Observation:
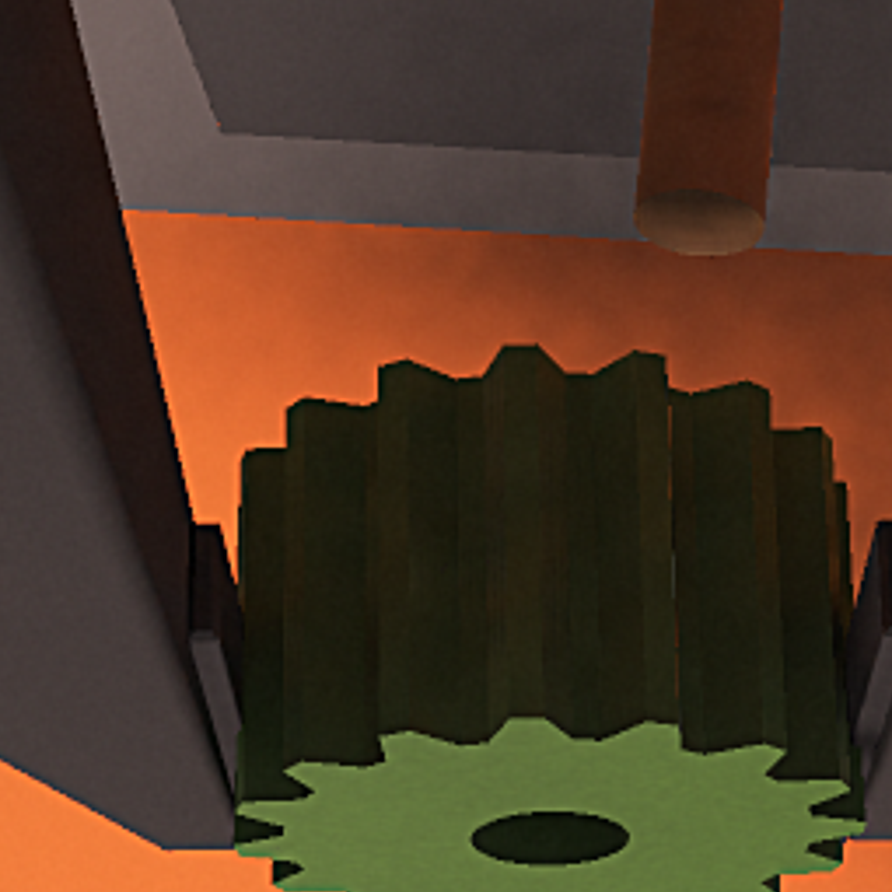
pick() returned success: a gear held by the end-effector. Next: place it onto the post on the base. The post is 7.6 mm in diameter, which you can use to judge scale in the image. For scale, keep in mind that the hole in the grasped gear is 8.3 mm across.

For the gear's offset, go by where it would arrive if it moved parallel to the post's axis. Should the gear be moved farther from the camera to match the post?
Yes
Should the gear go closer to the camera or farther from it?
Farther
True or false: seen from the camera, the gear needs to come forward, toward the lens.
False
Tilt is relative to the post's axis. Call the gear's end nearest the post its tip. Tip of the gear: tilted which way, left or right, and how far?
6° to the left
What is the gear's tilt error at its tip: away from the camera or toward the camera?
The tip is off by 4° away from the camera.
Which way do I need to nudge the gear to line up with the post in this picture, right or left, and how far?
Right, 7.2 mm
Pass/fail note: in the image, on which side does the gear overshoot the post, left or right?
Left
